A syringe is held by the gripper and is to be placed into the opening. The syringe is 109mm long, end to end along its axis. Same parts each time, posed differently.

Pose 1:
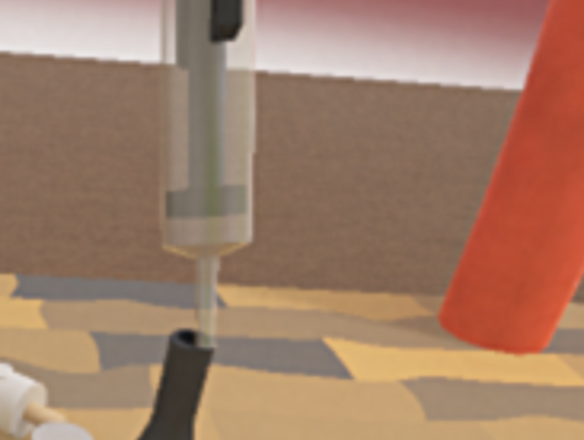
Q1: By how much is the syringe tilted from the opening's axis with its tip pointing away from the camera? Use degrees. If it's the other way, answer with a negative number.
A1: -20
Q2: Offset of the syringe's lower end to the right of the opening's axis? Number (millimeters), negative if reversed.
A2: 3.5
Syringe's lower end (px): (205, 347)
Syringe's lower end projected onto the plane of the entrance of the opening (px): (204, 351)
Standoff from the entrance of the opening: 1.1 mm

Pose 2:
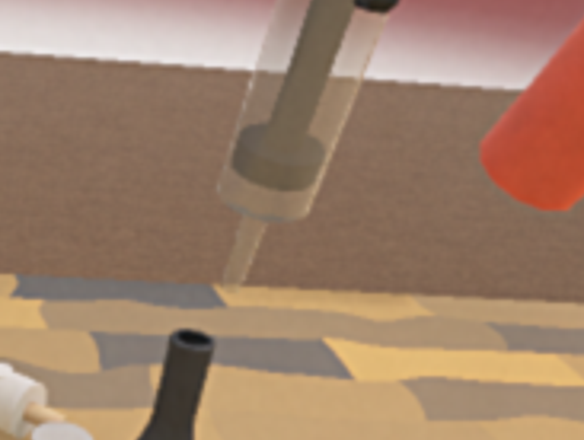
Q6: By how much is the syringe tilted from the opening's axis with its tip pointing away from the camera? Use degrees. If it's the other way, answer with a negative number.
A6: 10
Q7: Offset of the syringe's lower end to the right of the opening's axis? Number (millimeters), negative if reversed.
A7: 5.7
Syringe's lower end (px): (229, 288)
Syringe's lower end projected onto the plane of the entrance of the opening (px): (216, 339)
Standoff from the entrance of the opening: 14.2 mm

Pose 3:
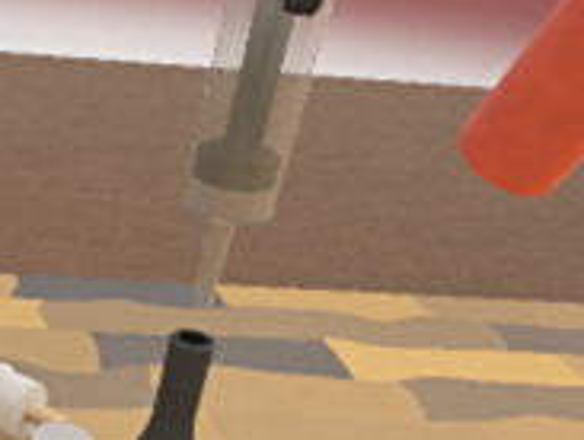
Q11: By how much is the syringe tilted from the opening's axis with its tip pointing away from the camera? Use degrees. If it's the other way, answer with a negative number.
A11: 0
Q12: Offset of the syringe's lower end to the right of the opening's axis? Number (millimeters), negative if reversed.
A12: 0.0
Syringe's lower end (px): (201, 305)
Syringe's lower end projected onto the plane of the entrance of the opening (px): (193, 338)
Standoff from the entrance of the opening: 9.3 mm

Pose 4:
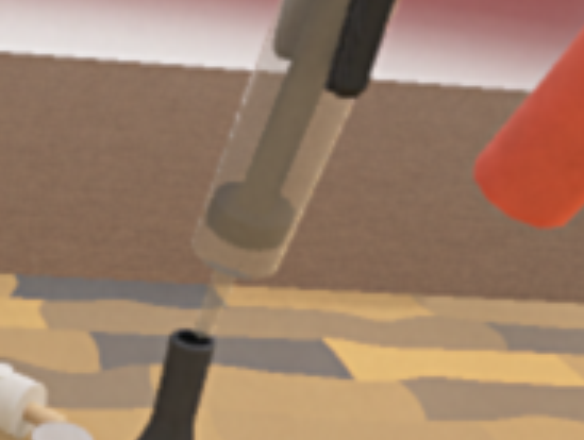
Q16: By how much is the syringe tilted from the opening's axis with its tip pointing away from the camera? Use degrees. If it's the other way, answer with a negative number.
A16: 11
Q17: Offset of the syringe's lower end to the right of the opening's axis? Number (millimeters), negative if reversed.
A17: 1.7
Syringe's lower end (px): (201, 332)
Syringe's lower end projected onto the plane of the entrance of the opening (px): (201, 334)
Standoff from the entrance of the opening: 0.7 mm

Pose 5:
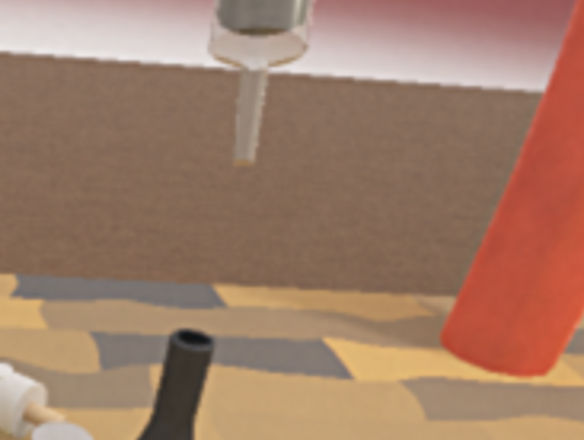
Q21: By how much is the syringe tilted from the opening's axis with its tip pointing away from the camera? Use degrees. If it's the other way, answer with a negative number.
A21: -32
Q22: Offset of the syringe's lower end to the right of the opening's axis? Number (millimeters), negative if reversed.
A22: 1.2
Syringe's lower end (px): (242, 162)
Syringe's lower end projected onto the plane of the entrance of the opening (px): (196, 344)
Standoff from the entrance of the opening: 45.6 mm

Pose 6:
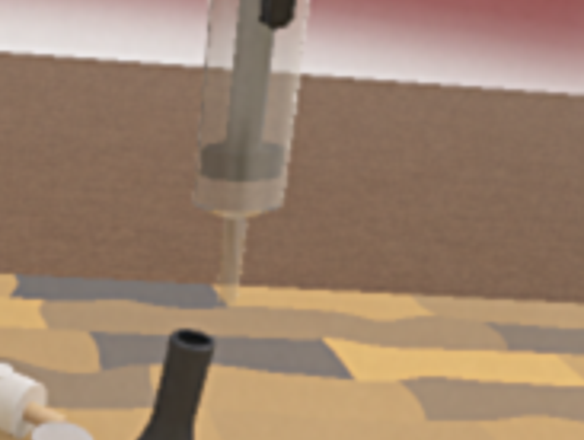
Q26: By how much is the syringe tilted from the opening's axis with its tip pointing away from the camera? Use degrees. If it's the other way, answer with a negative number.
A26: -5
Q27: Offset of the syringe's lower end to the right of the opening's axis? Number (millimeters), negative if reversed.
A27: 5.9
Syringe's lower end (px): (226, 302)
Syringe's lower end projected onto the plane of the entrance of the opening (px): (219, 330)
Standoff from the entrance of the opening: 8.2 mm

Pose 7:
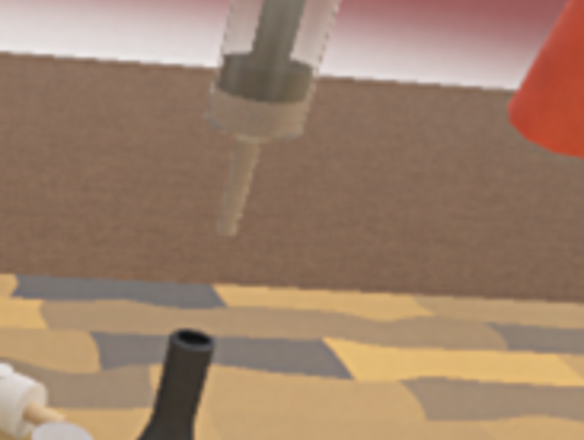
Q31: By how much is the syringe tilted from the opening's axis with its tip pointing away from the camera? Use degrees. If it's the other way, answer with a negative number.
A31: 0
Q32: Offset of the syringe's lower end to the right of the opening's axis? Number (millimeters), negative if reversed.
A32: 1.2
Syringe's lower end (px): (225, 232)
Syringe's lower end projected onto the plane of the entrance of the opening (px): (198, 338)
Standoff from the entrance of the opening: 28.1 mm

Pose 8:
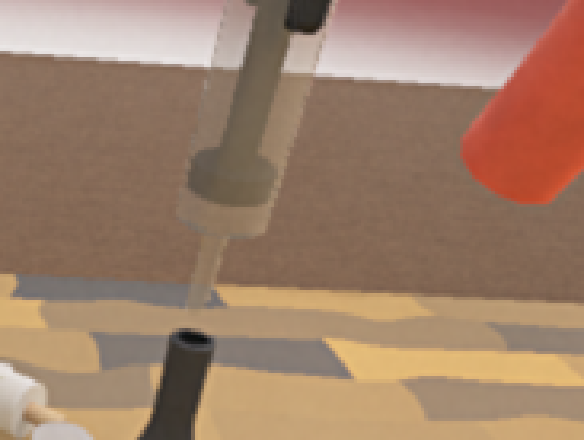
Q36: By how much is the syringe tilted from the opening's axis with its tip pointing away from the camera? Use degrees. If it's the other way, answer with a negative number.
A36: 5
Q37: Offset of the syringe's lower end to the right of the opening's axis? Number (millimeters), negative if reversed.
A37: -1.3
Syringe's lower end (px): (194, 310)
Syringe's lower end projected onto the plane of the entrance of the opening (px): (188, 338)
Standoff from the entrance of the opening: 7.7 mm
